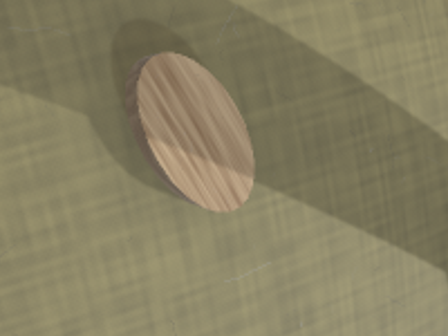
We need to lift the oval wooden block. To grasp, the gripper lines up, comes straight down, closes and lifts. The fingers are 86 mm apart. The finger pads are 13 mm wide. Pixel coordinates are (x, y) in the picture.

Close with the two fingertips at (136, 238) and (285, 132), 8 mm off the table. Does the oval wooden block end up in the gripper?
Yes.
